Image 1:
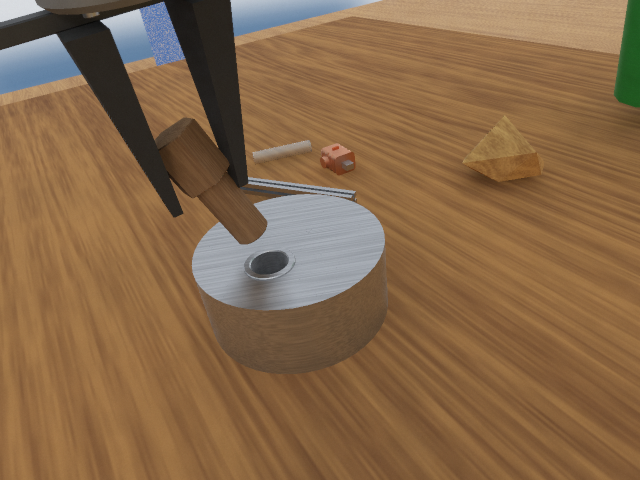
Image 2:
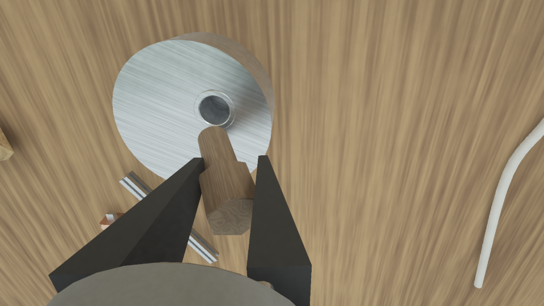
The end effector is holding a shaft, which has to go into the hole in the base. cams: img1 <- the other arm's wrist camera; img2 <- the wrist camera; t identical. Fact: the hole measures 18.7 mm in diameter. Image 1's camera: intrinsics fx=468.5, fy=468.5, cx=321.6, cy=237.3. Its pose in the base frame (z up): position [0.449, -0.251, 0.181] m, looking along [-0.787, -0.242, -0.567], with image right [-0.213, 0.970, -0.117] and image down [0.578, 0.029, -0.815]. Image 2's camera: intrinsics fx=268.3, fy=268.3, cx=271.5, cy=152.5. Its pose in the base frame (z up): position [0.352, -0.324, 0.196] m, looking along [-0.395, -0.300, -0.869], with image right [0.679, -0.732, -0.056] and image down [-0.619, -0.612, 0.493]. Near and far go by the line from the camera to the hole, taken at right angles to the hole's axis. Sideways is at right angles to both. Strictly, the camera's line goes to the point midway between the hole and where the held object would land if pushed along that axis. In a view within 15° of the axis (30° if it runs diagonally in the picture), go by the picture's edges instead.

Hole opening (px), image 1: (269, 261)
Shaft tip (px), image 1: (253, 232)
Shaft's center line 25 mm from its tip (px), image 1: (222, 196)
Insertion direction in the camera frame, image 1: [0.12, 0.82, 0.57]
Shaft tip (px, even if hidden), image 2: (212, 138)
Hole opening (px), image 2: (214, 111)
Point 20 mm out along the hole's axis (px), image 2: (205, 124)
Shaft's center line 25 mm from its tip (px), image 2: (220, 164)
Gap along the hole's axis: 10.7 mm
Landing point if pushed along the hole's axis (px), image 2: (217, 130)
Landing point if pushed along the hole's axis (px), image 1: (258, 249)
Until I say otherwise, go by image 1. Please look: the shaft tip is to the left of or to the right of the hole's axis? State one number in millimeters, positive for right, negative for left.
-4.0
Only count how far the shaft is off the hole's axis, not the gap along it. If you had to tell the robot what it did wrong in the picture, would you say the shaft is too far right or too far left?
I'd say it's too far left.
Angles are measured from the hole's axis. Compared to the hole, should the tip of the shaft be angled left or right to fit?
Left.
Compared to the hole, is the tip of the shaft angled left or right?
Right.
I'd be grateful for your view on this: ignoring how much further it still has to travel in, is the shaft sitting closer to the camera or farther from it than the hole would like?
farther
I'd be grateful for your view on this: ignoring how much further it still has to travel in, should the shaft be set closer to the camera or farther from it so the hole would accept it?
closer
